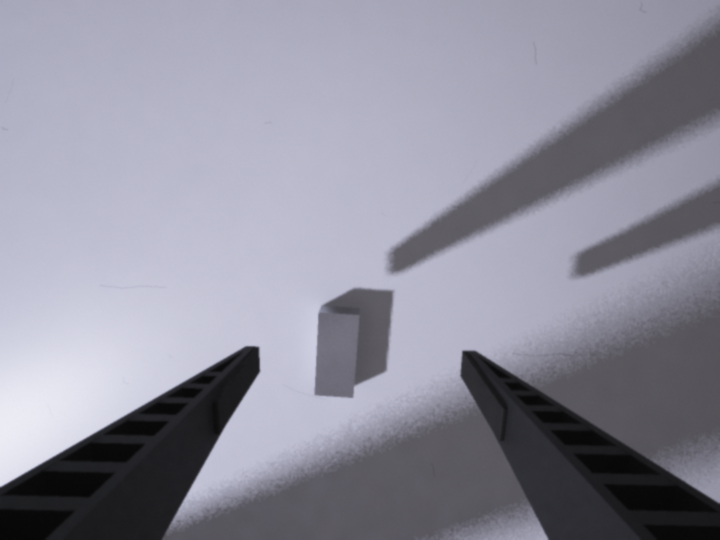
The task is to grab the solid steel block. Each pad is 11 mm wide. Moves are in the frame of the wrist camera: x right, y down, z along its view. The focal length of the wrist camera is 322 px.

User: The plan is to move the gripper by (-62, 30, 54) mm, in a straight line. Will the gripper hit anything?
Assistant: Yes.

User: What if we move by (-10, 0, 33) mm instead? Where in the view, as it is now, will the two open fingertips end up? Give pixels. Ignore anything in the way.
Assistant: (260, 341) and (421, 344)
